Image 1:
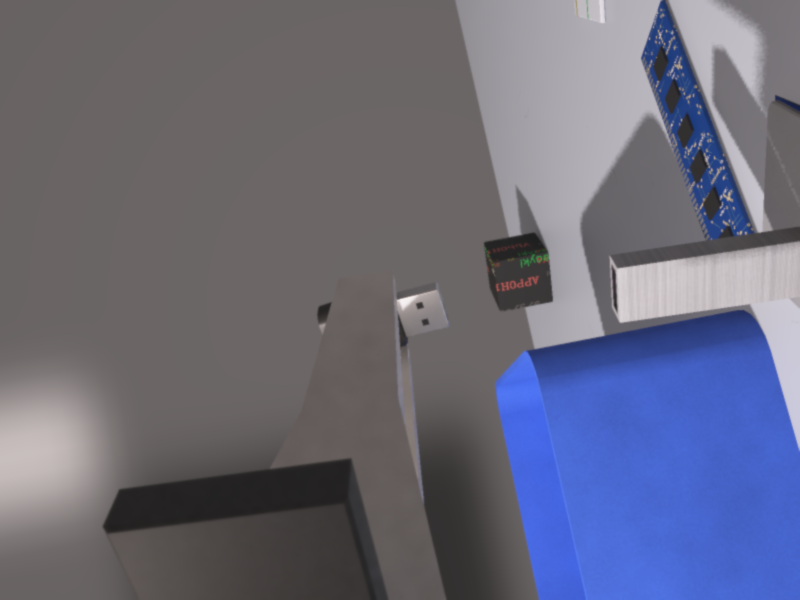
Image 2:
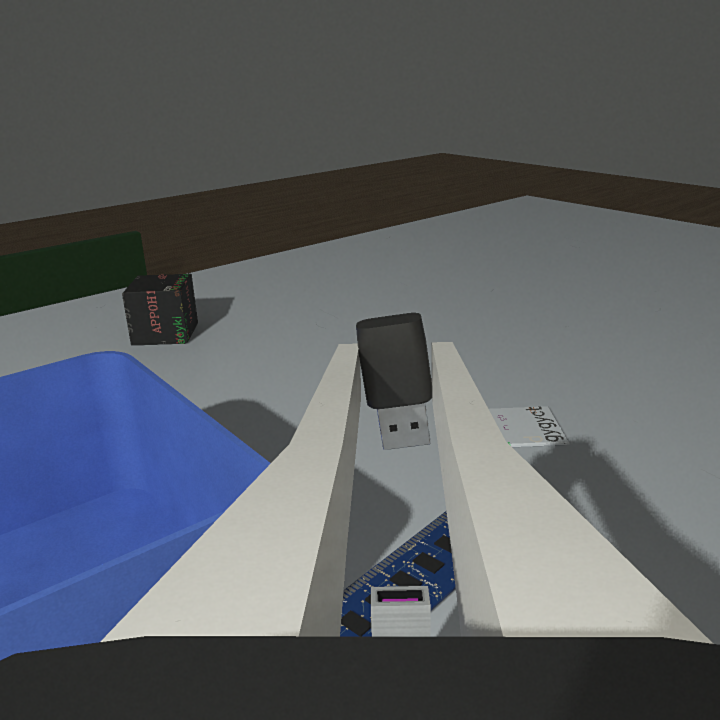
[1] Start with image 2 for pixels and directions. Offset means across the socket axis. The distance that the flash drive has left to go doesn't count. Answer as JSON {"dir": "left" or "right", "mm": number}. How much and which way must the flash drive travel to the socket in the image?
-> {"dir": "left", "mm": 2.4}

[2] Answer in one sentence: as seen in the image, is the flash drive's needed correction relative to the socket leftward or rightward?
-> Its needed correction is leftward.

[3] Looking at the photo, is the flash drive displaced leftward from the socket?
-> No

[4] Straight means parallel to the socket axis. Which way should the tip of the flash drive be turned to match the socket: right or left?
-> Left

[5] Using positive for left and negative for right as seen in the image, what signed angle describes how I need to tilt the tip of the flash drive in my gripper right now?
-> 7°

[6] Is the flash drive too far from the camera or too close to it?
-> Too far from the camera, by 1.1 mm.

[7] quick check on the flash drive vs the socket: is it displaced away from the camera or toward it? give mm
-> away from the camera, 1.1 mm

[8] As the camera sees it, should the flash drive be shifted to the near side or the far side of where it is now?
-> the near side
